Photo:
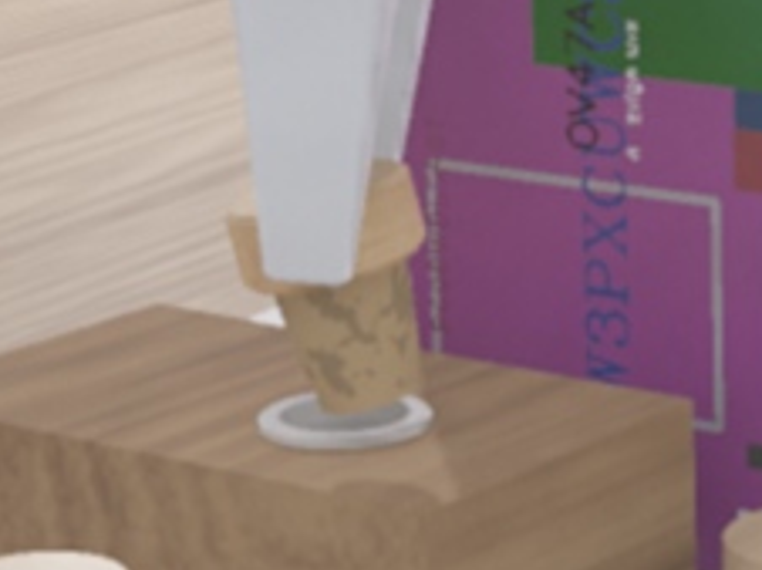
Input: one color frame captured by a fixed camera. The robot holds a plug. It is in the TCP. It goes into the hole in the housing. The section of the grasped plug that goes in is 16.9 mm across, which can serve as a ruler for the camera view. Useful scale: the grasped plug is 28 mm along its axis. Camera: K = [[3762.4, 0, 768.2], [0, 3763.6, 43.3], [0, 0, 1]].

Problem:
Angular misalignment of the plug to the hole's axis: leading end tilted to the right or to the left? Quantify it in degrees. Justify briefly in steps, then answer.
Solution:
Leading end at x=372, y=394
10 mm back along its center line: x=352, y=320
If it were straight, that would be at x=369, y=318
The difference has a component of 17.9 px to the left
At about 7.98 px/mm, that's 17.9 / 7.98 = 2.2 mm
Its tail end leans asin(2.2 / 10) = 13° that way, so its leading end points to the right
Final answer: 13° right
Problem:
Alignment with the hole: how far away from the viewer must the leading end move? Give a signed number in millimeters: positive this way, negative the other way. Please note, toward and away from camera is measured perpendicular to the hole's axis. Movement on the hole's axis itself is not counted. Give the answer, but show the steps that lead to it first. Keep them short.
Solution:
Leading end at x=372, y=394, hole at x=344, y=413
Gap along the axis ≈ 6.7 mm
Pushed straight in, it lands at x=374, y=445
Its miss has a component of 33.4 px toward the viewer
Scale that way ≈ 2.24 px/mm
Offset = 33.4 / 2.24 = 14.9 mm
Final answer: 14.9
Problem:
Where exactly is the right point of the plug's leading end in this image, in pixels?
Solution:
x=423, y=380
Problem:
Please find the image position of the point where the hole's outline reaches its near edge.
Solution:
x=345, y=432
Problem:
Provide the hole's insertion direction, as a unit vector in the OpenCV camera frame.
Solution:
[0.01, 0.98, 0.19]
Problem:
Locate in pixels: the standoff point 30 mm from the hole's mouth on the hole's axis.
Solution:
x=336, y=189
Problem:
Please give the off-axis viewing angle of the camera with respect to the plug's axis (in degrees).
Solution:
75
